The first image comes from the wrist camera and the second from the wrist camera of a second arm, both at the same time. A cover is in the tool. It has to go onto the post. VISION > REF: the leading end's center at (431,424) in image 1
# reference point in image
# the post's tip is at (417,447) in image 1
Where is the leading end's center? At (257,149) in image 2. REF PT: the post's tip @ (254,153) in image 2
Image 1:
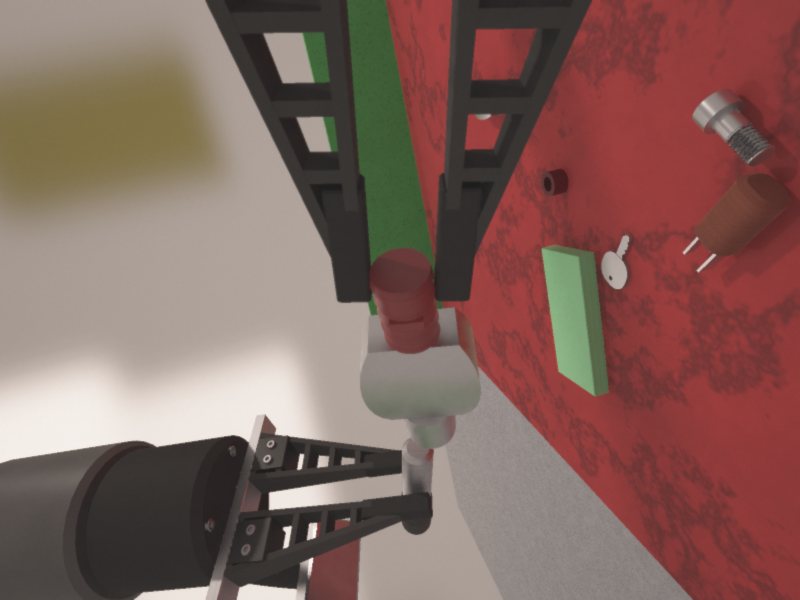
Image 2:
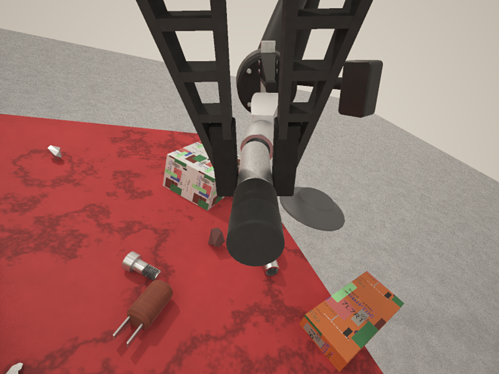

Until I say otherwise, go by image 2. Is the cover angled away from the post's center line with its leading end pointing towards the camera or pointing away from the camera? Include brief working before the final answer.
Leading end at (257,149)
50 mm back along its center line: (268,117)
If it were straight, that would be at (256,126)
The difference has a component of 8.6 px towards the camera
At about 1.42 px/mm, that's 8.6 / 1.42 = 6.1 mm
Its tail end leans asin(6.1 / 50) = 7° that way, so its leading end points away from the camera
Answer: Away
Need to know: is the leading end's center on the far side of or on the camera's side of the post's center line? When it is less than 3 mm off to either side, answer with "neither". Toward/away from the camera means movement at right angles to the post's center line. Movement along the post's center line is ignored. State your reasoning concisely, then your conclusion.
Image 2: leading end at (257,149), post at (254,153)
Image 1: leading end at (431,424), post at (417,447)
Let g be the gap along the axis, d the offset away from image 2's camera, and s the offset to the right in image 2
s ≈ 1.1 mm
In image 2 it looks 1.8 mm out along the axis: 0.34 g - 0.94 d + 0.01 s = 1.8
In image 1 it looks 8.5 mm out along the axis: 0.5 g + 0.04 d - 0.86 s = 8.5
Solving: g = 18.5 mm, d = 4.8 mm
Answer: Far side
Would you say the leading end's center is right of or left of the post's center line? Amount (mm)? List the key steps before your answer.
Leading end at (257,149), post at (254,153)
Gap along the axis ≈ 18.6 mm
Pushed straight on, it lands at (257,162)
Its miss has a component of 2.4 px right
Scale that way ≈ 2.08 px/mm
Offset = 2.4 / 2.08 = 1.2 mm
Answer: Right, 1.2 mm
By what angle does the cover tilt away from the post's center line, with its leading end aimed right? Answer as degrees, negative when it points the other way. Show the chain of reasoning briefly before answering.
Leading end at (257,149)
50 mm back along its center line: (268,117)
If it were straight, that would be at (256,126)
The difference has a component of 11.7 px right
At about 1.44 px/mm, that's 11.7 / 1.44 = 8.1 mm
Its tail end leans asin(8.1 / 50) = 9° that way, so its leading end points left
Answer: -9
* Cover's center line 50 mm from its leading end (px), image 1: (417,355)
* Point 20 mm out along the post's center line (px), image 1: (418,419)
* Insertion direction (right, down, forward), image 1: [0.01, 0.75, 0.66]
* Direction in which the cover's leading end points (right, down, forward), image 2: [-0.18, 0.54, -0.82]
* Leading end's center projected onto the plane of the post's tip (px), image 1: (429,450)
